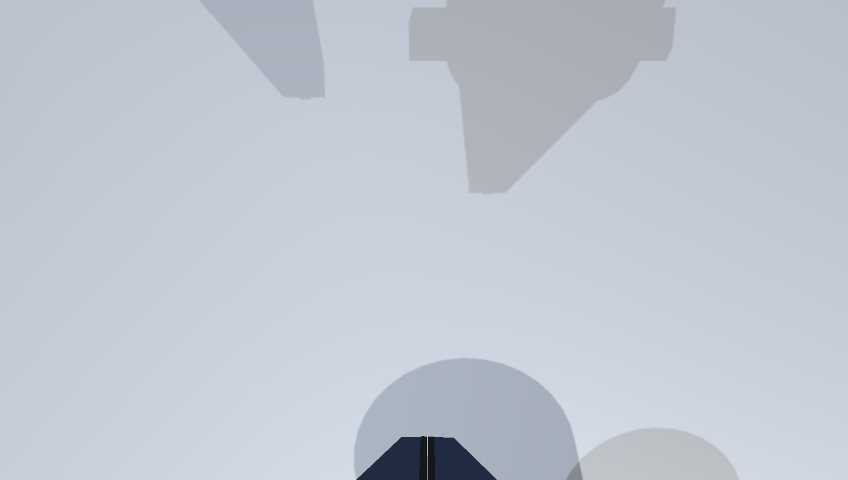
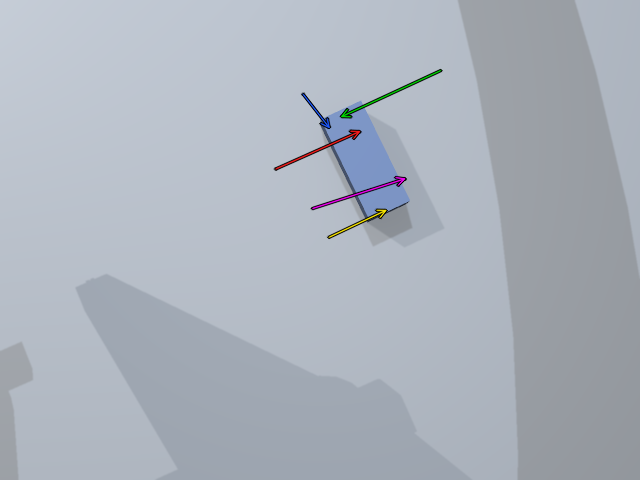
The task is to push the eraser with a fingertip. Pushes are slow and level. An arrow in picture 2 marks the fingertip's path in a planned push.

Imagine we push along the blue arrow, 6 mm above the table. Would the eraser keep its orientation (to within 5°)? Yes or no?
Yes
